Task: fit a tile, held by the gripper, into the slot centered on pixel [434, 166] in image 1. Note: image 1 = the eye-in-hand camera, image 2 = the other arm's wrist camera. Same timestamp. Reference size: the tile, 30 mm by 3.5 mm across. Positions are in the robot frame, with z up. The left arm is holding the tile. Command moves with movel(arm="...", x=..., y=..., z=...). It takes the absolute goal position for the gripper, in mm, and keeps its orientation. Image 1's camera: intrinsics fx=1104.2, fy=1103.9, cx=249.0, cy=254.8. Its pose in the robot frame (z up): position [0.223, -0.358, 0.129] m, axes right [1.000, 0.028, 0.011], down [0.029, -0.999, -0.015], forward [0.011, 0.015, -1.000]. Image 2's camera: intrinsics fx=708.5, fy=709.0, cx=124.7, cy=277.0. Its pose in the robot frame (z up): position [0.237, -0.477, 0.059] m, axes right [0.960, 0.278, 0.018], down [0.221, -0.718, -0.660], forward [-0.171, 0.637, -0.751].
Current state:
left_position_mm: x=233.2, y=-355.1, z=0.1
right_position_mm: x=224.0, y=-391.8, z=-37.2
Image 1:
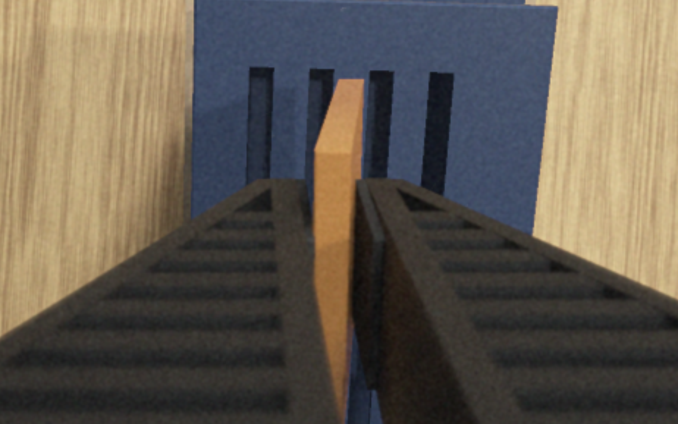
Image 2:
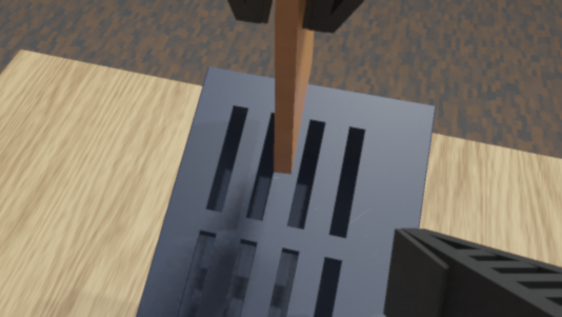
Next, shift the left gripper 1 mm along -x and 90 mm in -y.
movel(arm="left", x=232.2, y=-445.1, z=0.1)
